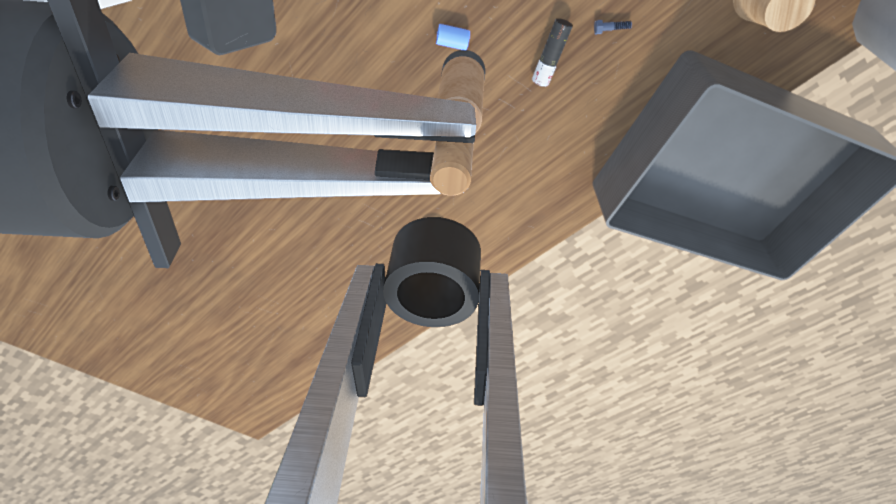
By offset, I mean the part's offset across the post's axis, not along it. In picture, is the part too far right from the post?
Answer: No

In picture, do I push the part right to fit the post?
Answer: Yes

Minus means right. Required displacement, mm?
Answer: -1.2 mm

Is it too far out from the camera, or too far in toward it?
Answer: Too far out from the camera, 5.5 mm.
